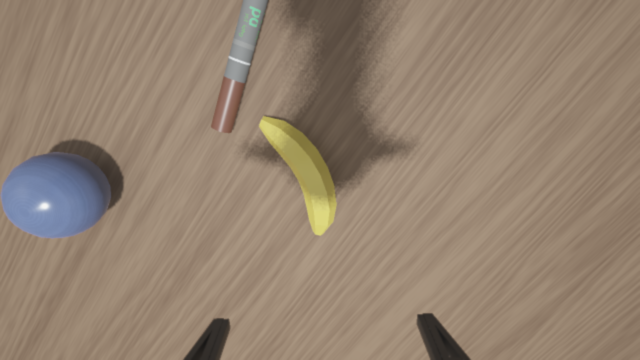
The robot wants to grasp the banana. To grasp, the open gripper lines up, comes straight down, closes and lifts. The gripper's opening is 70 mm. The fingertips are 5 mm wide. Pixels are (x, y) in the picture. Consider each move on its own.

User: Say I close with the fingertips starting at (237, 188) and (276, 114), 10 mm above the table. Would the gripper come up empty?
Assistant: Yes

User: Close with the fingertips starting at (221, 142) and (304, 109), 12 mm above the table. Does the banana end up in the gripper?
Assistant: No

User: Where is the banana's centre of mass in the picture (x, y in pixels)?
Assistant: (307, 175)
